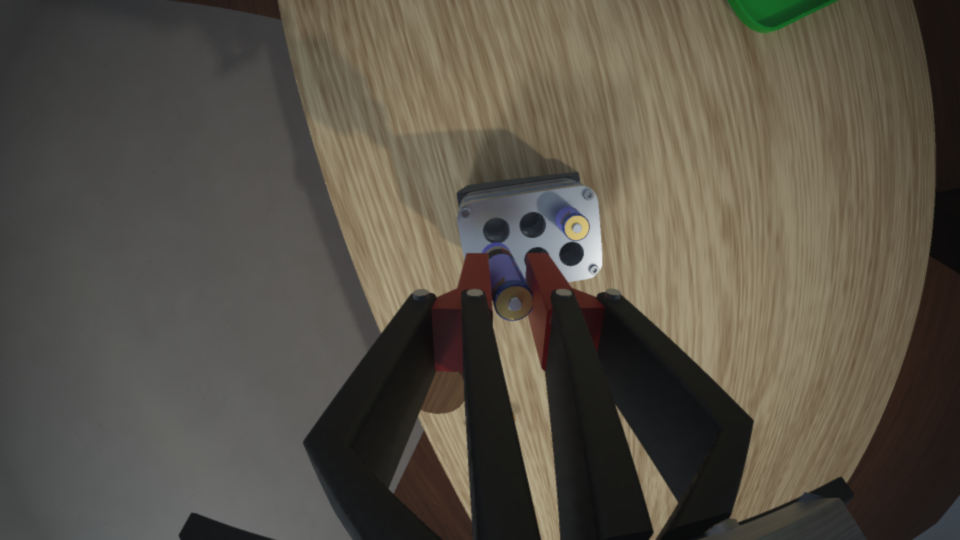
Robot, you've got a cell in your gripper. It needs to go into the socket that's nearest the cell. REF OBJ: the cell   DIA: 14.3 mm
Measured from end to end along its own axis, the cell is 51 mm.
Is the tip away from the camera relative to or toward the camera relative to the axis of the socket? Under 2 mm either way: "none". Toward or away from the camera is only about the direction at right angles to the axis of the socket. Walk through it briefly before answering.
Tip at (495, 256), socket at (496, 230)
Gap along the axis ≈ 34.3 mm
Pushed straight in, it lands at (493, 237)
Its miss has a component of 5.7 px away from the camera
Scale that way ≈ 1.74 px/mm
Offset = 5.7 / 1.74 = 3.3 mm
Answer: Away

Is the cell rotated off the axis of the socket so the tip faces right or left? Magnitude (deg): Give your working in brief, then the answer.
Tip at (495, 256)
50 mm back along its center line: (514, 303)
If it were straight, that would be at (502, 303)
The difference has a component of 11.7 px right
At about 2.91 px/mm, that's 11.7 / 2.91 = 4.0 mm
Its tail end leans asin(4.0 / 50) = 5° that way, so its tip points left
Answer: Left, 5°
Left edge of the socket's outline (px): (483, 233)
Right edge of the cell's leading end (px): (510, 253)
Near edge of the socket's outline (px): (494, 217)
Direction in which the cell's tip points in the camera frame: [-0.07, -0.35, 0.93]
